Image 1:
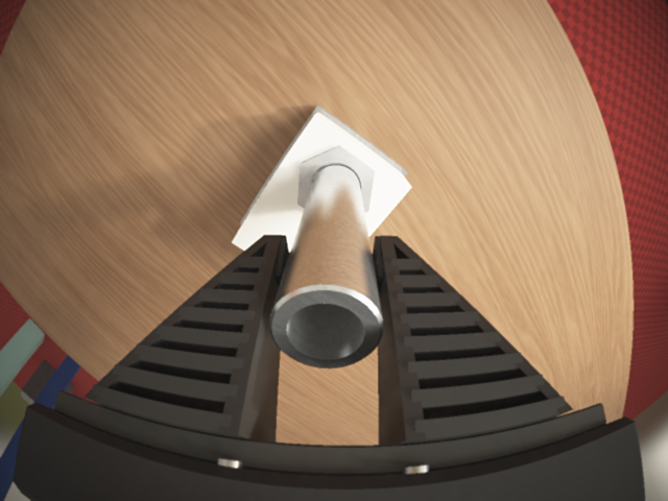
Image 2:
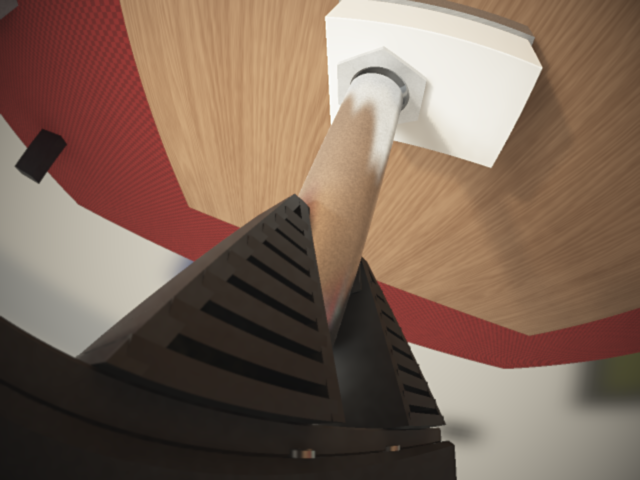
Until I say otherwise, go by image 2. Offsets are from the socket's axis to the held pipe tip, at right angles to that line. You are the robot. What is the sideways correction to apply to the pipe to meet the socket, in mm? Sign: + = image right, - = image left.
+0.9 mm
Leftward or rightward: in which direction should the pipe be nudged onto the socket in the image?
Rightward
